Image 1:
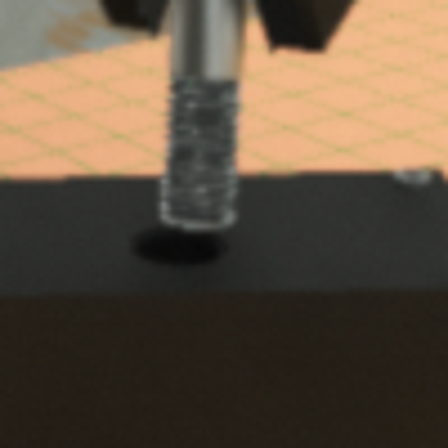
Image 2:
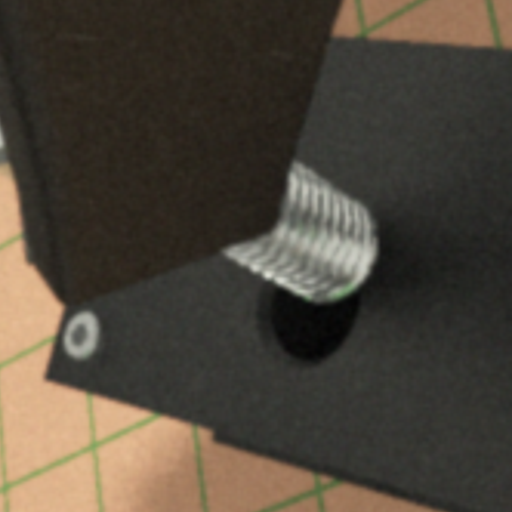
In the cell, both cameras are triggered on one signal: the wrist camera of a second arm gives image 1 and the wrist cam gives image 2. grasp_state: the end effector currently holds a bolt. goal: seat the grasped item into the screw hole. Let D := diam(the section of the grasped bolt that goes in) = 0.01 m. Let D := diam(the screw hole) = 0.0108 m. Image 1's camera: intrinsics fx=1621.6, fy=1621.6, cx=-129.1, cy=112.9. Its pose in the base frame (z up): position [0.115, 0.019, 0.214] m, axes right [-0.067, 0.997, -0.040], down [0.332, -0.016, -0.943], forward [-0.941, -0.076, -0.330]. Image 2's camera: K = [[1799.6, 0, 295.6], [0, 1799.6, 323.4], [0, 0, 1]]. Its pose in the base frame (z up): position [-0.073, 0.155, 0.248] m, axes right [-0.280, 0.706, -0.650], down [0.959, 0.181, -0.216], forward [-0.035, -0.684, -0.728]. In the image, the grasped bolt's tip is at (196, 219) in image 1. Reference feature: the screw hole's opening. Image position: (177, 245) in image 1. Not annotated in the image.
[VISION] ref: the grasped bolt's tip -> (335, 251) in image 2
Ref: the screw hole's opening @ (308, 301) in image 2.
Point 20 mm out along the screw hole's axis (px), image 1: (181, 99)
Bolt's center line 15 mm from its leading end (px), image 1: (203, 109)
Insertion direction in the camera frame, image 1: [0.04, 0.94, 0.33]
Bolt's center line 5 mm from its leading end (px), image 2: (303, 232)
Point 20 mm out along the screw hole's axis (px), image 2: (154, 247)
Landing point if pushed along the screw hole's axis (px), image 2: (346, 255)
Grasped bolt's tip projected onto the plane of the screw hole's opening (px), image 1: (196, 230)
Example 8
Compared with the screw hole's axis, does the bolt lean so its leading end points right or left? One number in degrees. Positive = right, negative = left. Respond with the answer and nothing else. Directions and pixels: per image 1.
-2
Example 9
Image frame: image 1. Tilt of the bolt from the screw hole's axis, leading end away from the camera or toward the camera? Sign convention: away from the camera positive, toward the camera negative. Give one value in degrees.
-6
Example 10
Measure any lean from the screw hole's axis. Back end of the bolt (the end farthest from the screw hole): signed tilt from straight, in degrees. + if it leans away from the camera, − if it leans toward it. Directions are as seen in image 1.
6°
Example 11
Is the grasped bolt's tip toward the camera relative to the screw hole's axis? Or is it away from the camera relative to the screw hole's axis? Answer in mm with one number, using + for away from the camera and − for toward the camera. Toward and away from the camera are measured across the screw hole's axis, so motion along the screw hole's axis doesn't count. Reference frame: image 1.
5.2
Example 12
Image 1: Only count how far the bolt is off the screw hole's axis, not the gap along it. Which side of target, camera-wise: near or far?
Far.
